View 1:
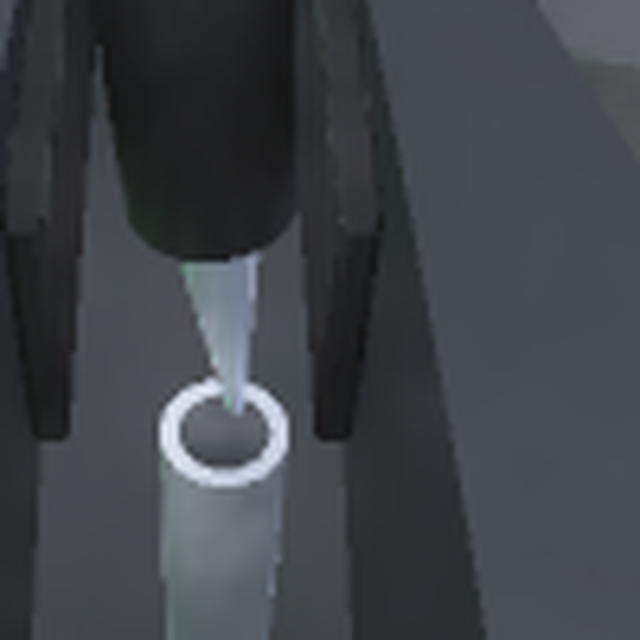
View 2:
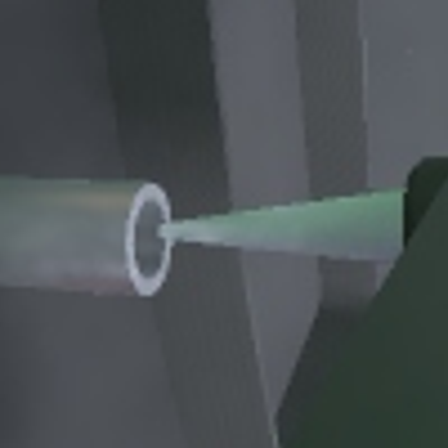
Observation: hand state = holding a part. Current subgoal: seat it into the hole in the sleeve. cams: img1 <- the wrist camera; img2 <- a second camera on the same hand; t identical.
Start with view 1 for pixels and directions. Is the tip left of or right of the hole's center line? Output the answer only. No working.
right
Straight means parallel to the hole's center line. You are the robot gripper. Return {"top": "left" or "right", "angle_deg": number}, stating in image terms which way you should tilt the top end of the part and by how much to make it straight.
{"top": "right", "angle_deg": 4.6}
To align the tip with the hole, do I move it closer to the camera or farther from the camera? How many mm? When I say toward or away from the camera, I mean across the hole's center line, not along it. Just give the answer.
closer, 2 mm
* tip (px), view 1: (235, 407)
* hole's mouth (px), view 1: (224, 431)
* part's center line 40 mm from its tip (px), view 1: (195, 31)
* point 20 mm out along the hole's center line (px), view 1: (229, 271)
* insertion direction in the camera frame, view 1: [0.00, 0.77, 0.64]
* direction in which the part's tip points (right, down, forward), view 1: [0.08, 0.77, 0.64]
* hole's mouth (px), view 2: (150, 239)
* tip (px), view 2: (162, 231)
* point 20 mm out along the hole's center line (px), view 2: (361, 250)
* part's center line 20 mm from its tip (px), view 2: (366, 227)
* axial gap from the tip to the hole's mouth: 0 mm
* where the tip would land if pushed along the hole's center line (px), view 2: (160, 230)
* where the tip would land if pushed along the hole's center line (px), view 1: (235, 409)
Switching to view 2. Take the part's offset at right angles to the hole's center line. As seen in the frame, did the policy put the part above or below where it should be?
Above
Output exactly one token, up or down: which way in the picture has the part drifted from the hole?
up
